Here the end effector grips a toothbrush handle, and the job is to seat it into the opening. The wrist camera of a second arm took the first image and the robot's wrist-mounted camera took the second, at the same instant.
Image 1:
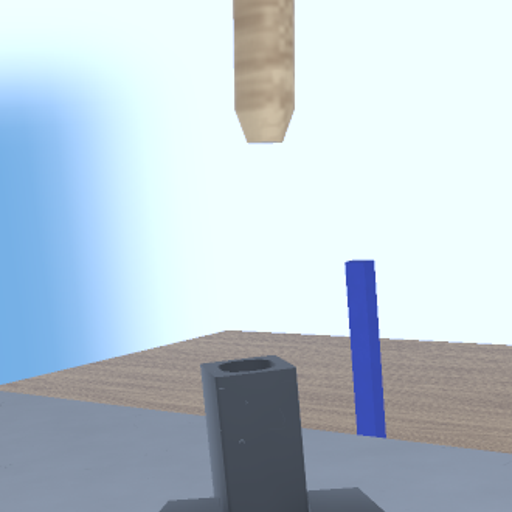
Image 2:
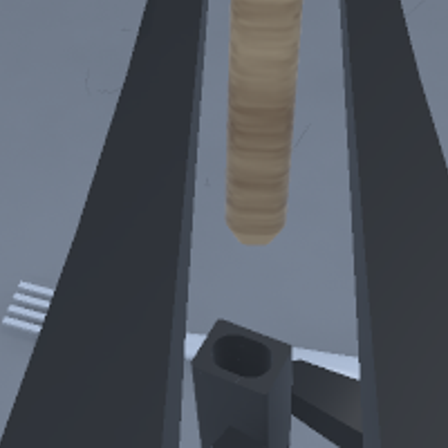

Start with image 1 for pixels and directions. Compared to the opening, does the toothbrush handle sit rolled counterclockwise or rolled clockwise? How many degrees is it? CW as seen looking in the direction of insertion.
Counterclockwise, 24°
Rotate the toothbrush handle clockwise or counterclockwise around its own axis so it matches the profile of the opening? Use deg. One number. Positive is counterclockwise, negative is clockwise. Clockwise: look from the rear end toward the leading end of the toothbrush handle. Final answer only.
-24
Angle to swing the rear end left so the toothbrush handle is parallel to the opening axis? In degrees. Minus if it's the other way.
5
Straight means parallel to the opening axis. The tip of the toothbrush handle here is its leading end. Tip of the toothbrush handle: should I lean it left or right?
Right.
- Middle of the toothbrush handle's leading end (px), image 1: [264, 142]
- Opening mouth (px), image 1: [246, 365]
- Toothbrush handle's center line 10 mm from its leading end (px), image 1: [264, 59]
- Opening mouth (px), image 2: [241, 355]
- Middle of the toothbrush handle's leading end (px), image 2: [254, 236]
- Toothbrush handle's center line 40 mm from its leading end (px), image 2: [265, 27]
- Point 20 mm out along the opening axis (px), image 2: [239, 290]
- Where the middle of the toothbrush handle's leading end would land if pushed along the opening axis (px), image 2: [256, 333]
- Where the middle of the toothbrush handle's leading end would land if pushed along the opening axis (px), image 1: [284, 361]
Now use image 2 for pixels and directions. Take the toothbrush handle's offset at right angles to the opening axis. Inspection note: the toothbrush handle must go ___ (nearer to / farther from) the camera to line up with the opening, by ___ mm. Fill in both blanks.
Nearer to, 4.4 mm
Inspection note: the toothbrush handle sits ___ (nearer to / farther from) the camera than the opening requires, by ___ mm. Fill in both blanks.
Farther from, 4.4 mm
